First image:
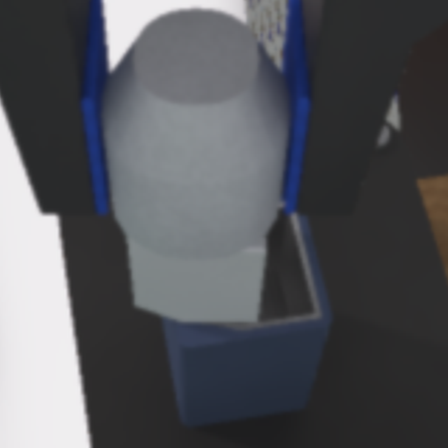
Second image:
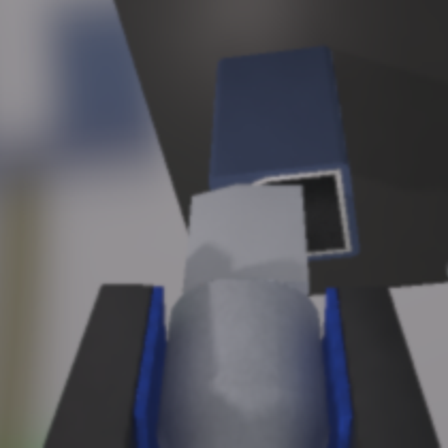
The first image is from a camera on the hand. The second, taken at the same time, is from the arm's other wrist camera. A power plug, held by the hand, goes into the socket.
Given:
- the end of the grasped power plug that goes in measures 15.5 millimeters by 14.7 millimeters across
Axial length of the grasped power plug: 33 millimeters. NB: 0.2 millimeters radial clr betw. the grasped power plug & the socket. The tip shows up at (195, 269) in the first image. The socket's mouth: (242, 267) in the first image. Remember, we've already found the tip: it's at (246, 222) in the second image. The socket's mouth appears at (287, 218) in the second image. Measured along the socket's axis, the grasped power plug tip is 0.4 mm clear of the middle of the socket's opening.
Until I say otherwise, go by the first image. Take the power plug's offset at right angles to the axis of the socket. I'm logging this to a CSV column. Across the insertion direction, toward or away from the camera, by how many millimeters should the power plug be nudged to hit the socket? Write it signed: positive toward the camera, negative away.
-0.8

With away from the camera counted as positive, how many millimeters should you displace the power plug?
0.8 mm

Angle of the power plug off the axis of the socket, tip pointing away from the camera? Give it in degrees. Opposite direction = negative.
-2

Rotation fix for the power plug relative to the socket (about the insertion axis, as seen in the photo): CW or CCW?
CCW

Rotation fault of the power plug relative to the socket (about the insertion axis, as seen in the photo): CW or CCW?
CW
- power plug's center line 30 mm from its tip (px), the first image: (195, 78)
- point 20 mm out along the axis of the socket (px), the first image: (252, 158)
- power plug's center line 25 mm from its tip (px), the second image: (243, 419)
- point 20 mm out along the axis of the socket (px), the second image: (294, 368)
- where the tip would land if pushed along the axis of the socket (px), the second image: (246, 220)
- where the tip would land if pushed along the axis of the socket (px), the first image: (195, 271)

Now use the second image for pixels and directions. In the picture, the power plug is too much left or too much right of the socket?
Too much left

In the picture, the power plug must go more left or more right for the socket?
More right
